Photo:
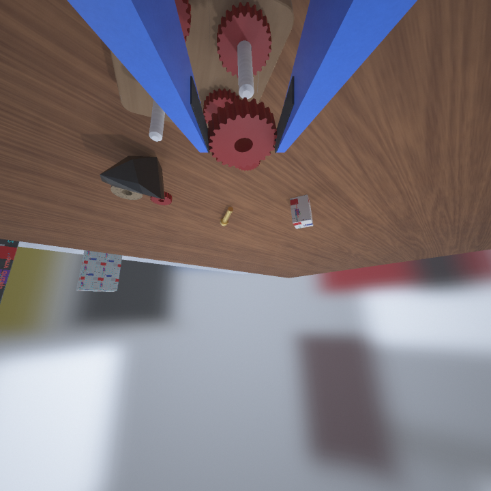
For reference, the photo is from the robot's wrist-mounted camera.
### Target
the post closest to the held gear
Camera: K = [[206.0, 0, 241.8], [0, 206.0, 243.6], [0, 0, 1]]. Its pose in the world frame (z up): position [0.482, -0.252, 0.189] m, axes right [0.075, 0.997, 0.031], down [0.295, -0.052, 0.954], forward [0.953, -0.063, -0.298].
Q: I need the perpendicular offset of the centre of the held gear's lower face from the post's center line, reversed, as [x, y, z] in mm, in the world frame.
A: [4.5, 3.6, 0.0]

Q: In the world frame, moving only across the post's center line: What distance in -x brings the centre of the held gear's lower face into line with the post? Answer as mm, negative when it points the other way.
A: -4.5

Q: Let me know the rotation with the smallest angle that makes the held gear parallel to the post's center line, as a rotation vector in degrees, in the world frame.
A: [6, 0, 0]

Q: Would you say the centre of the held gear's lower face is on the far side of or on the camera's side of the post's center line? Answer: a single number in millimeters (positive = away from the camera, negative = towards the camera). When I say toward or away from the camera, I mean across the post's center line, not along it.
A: -4.4

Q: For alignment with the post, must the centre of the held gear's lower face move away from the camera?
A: Yes

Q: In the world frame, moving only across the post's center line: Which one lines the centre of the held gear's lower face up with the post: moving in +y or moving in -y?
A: +y

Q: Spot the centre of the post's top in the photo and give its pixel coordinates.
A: [246, 94]

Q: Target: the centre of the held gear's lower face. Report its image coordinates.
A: [241, 130]

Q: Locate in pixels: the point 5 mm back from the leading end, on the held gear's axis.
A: [242, 138]

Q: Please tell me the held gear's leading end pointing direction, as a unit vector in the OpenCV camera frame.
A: [-0.13, -0.95, 0.30]

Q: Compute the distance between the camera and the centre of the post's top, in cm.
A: 14.6 cm

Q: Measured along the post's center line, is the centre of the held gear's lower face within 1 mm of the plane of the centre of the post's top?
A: No

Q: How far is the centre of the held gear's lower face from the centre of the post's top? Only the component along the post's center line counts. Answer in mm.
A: 30.4 mm

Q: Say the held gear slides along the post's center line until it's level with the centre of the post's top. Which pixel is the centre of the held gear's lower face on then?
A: [239, 87]

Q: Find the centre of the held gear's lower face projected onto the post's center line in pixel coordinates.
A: [248, 136]
